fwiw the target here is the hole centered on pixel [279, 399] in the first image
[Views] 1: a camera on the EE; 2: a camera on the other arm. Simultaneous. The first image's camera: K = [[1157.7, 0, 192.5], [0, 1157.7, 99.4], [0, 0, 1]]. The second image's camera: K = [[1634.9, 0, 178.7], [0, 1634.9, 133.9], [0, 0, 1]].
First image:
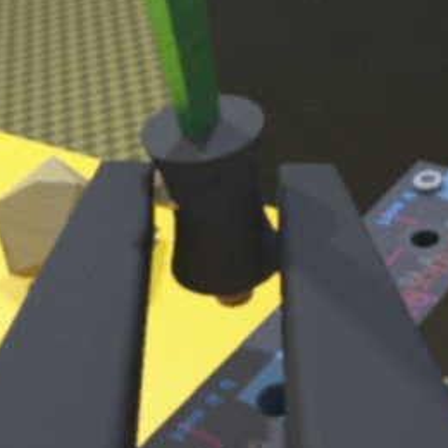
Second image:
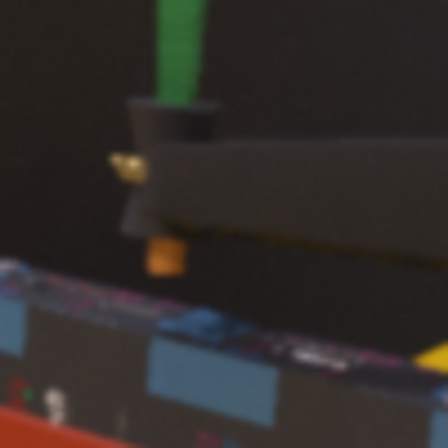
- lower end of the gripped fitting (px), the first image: [234, 295]
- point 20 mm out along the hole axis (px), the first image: [251, 284]
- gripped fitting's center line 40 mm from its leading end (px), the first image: [183, 37]
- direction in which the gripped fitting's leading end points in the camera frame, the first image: [0.17, 0.86, 0.49]
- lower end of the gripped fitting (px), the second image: [166, 271]
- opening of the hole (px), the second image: [219, 330]
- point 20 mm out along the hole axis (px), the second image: [228, 212]
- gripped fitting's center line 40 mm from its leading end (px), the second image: [180, 24]
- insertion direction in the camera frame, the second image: [-0.07, 0.99, 0.14]
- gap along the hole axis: 10.6 mm
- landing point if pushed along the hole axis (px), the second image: [161, 334]
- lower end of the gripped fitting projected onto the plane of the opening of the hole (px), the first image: [249, 352]
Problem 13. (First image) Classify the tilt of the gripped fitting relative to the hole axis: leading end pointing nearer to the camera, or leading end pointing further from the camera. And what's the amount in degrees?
0 degrees
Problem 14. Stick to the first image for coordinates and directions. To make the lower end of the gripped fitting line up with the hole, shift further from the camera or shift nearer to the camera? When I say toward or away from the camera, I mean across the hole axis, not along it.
nearer
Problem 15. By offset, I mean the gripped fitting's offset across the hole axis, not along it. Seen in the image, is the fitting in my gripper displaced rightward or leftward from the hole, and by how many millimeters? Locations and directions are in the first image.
Leftward, 2.5 mm
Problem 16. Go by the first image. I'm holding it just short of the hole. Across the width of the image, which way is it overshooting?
To the left.
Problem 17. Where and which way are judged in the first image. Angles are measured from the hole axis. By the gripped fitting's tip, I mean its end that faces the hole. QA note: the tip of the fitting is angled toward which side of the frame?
Left
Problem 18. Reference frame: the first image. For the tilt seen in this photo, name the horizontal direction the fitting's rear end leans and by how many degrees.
Right, 2°
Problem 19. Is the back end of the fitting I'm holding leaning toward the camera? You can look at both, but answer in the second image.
No.
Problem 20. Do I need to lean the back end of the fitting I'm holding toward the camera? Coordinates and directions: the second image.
Yes.
